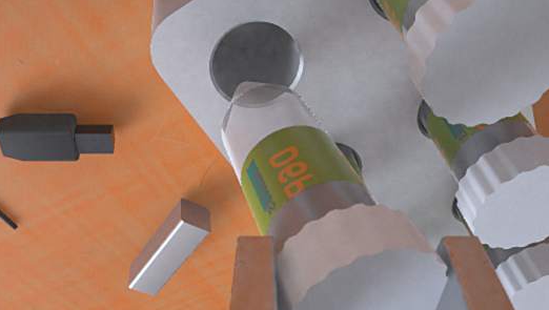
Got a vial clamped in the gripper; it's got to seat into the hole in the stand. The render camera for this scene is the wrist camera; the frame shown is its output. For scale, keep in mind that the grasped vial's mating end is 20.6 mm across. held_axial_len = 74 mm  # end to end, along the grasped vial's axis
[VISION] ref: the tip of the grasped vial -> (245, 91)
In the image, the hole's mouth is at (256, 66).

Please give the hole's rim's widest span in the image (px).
89

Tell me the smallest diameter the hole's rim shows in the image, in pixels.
81

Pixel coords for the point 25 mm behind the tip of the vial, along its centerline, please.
(273, 141)

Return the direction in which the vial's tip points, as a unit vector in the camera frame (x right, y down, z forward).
[-0.24, -0.66, 0.72]

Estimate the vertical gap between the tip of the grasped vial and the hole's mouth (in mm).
1.6

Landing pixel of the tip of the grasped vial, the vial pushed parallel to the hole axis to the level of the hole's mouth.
(245, 88)

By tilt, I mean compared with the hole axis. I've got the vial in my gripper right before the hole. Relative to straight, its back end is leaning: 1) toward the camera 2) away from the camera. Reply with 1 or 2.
1

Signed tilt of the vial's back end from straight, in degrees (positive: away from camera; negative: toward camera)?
-2°

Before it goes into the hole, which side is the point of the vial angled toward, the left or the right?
It's angled toward the left.

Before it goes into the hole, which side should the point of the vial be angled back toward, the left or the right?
It should be angled back toward the right.

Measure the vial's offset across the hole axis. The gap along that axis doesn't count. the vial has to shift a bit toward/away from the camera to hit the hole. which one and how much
toward, 5.0 mm

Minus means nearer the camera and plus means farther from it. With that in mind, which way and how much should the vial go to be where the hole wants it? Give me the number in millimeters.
-5.0 mm

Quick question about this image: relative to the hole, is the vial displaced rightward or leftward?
It's displaced leftward.
